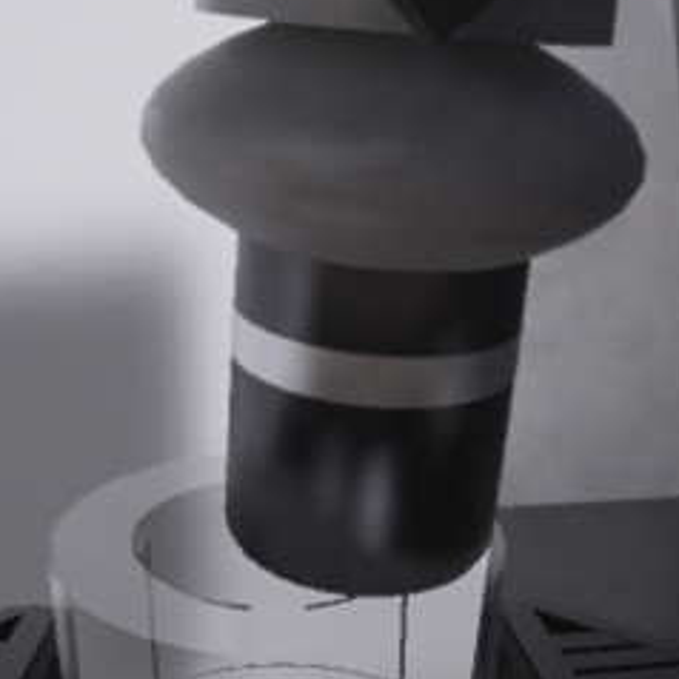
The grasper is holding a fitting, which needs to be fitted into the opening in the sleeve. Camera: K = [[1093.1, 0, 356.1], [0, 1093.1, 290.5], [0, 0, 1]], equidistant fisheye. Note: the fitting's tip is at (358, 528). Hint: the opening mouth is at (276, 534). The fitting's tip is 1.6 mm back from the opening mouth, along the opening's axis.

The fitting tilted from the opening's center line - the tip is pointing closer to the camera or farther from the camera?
Farther
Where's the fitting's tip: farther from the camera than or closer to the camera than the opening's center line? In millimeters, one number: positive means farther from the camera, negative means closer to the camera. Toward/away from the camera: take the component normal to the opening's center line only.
-2
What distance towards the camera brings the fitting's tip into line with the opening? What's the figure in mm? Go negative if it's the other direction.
-2
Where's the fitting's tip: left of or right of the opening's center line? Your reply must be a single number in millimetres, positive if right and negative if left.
6
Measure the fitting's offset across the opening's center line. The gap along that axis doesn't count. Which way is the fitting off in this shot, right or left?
It's off to the right.
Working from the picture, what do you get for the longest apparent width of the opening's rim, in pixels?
266 px
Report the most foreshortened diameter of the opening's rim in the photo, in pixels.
116 px
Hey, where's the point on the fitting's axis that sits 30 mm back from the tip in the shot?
(393, 134)
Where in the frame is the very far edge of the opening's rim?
(280, 482)
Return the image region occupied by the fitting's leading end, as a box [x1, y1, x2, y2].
[231, 472, 484, 597]
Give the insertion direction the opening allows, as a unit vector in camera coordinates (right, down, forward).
[-0.01, 0.97, 0.23]
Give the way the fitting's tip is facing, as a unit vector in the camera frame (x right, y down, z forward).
[-0.08, 0.95, 0.29]
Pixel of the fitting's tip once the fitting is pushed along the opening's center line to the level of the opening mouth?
(358, 546)
